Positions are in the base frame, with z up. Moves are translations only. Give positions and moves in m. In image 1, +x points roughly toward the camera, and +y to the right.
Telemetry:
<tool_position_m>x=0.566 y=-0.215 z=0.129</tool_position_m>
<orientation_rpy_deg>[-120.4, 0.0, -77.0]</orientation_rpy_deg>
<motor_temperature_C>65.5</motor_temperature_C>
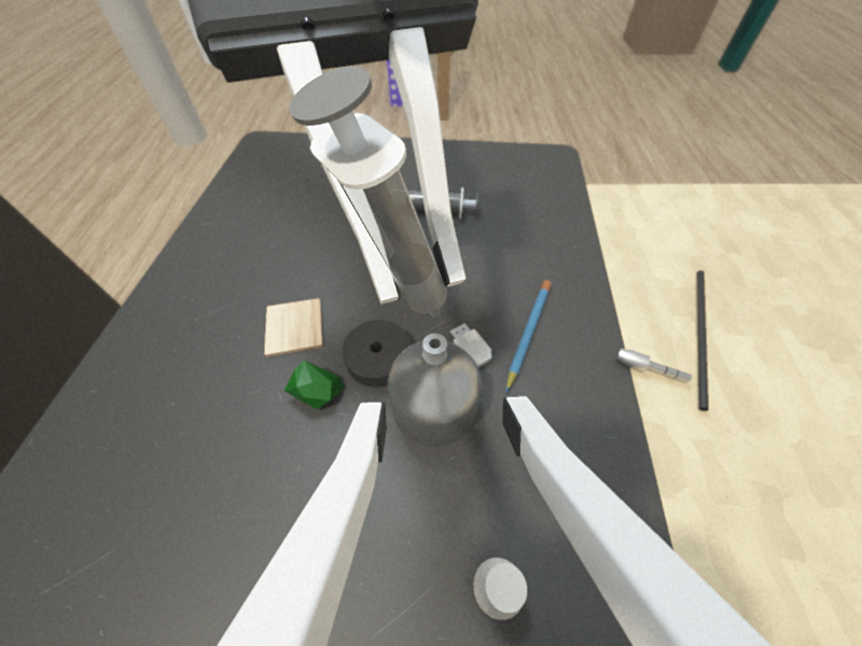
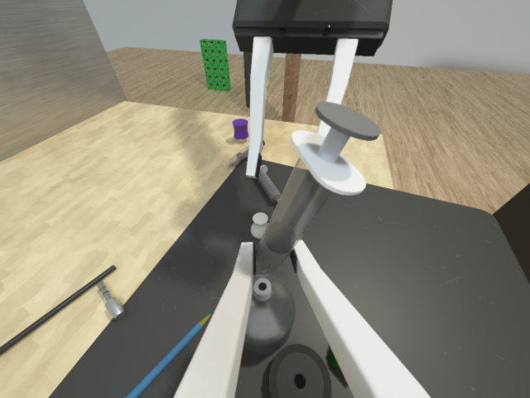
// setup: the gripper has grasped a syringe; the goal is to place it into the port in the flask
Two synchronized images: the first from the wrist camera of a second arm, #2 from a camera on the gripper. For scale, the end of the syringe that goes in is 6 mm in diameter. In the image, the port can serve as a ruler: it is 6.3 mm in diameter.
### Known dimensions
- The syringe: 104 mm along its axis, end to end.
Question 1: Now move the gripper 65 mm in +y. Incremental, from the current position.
x=0.000 y=0.065 z=0.000
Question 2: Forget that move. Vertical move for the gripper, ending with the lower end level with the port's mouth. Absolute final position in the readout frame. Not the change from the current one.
x=0.566 y=-0.215 z=0.101
